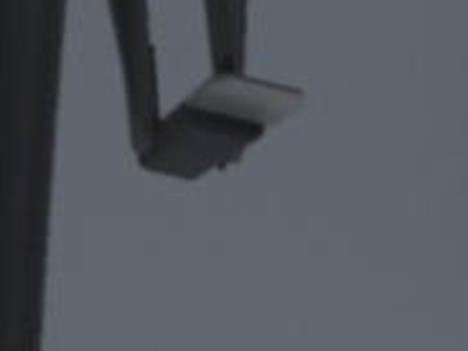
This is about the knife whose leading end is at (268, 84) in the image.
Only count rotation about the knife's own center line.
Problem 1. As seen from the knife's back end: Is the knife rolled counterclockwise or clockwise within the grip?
counterclockwise
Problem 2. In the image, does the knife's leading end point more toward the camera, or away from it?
toward
